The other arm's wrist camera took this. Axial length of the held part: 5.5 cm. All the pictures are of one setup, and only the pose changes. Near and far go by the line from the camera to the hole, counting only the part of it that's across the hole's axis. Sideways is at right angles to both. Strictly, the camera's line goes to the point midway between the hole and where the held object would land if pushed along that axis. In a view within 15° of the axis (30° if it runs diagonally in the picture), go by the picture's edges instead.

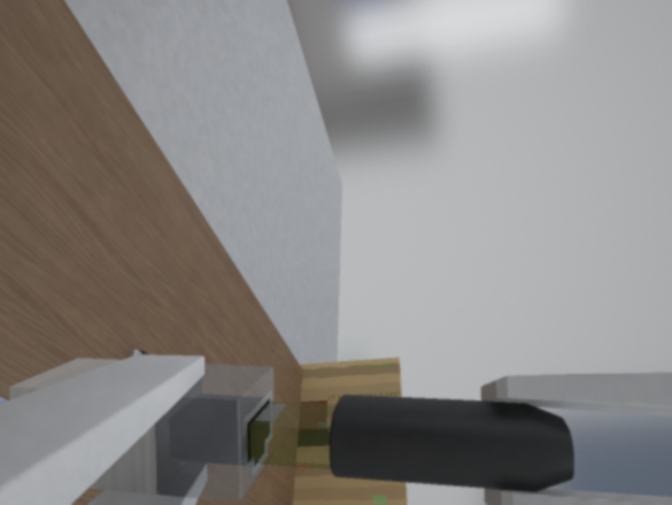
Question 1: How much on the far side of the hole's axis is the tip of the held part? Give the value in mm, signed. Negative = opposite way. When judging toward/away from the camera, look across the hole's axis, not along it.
0
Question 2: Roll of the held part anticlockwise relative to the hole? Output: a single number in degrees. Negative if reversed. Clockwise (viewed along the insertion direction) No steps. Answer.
0.0
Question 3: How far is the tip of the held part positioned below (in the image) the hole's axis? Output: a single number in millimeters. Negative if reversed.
0

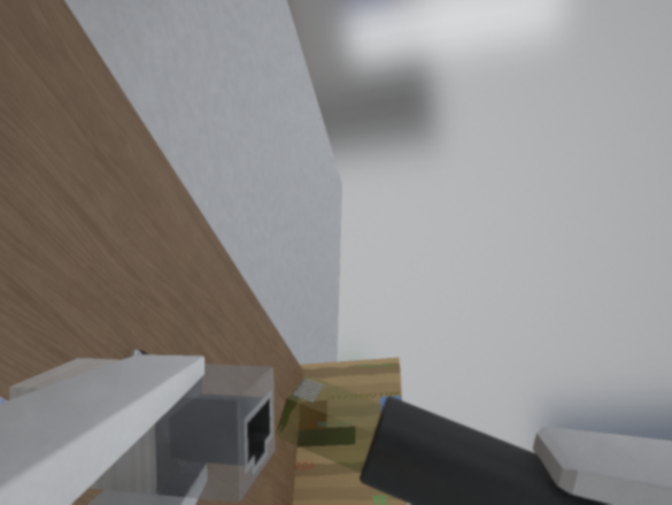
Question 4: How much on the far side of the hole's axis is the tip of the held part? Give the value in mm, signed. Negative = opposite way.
-10
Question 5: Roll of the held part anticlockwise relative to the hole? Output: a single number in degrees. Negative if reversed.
0.9
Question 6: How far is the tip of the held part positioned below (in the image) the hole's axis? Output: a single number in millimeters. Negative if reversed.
-5

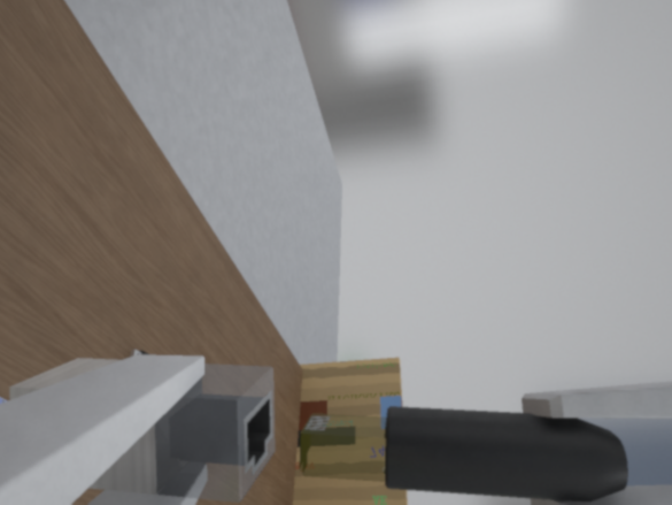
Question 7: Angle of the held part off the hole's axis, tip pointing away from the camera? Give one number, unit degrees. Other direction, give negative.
-4.3
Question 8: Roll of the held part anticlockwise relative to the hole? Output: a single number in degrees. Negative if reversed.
-5.7
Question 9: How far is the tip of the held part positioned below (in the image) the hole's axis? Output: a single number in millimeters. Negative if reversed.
2

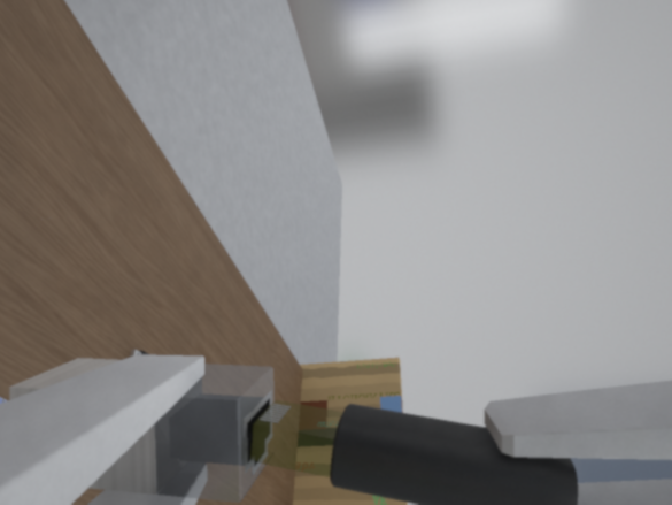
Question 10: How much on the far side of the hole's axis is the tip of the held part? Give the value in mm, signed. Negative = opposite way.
0
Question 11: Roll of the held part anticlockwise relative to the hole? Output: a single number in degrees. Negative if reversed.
0.0
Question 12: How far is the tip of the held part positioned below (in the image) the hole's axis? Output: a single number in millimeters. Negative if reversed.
0

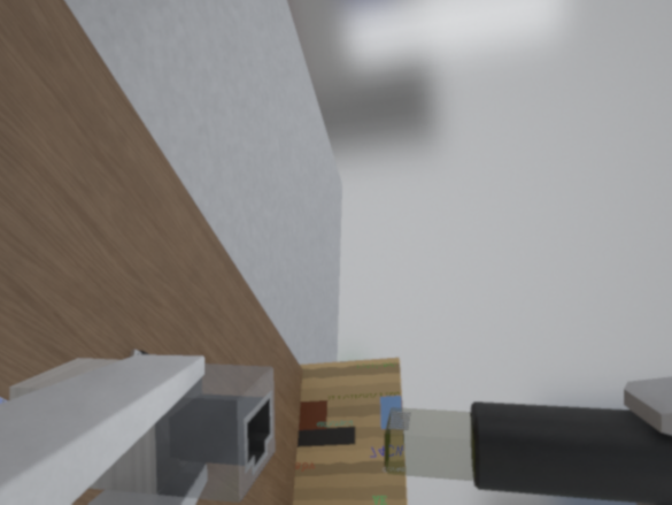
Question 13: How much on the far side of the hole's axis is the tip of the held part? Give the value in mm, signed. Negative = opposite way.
0
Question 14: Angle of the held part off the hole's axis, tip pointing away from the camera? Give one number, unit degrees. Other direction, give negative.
0.0
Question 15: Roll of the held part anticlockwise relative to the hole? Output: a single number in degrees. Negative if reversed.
0.0
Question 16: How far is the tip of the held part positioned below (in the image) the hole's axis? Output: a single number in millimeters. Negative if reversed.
0

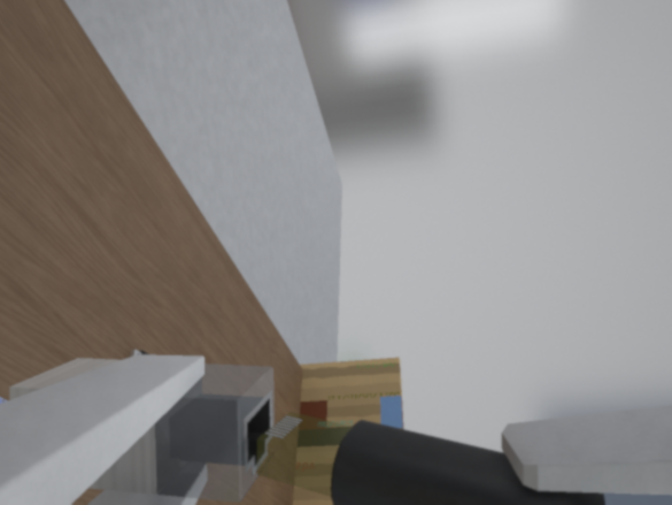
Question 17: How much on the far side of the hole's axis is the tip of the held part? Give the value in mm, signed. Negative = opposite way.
-1
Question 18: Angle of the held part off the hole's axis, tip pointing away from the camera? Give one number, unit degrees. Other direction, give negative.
8.8
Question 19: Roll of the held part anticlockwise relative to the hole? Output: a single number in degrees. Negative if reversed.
2.2
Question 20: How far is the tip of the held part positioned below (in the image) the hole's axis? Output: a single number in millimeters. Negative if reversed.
2

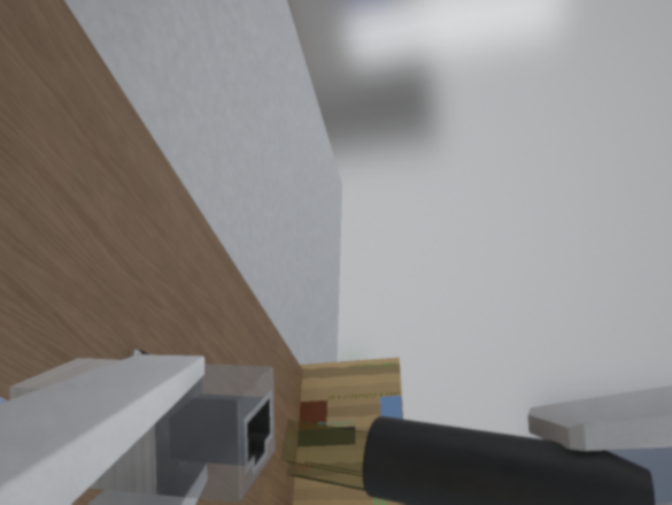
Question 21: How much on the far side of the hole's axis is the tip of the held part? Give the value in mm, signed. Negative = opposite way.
-4
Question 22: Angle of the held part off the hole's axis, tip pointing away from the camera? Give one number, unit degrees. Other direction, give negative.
10.4
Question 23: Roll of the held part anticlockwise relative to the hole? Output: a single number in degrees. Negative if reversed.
-26.1
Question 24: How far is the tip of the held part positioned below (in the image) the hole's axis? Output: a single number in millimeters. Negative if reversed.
2

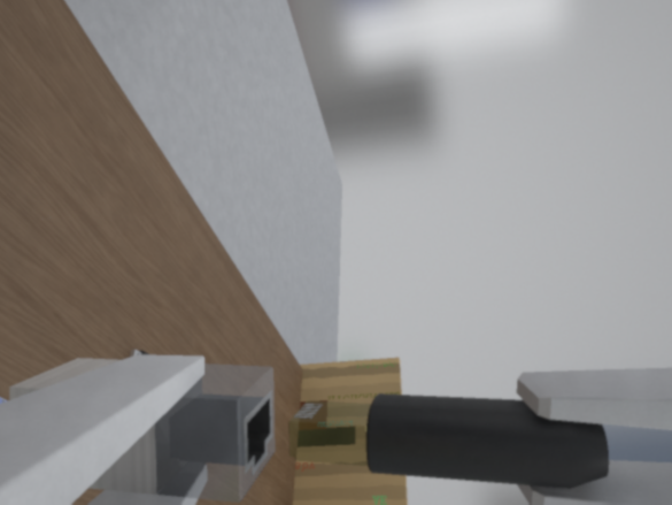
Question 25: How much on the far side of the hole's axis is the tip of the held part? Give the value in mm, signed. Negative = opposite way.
5
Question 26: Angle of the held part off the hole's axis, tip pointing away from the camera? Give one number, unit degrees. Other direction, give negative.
2.6
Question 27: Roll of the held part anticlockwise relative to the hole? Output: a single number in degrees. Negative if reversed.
-2.4
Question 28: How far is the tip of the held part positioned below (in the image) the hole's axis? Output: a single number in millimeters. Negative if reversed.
-1
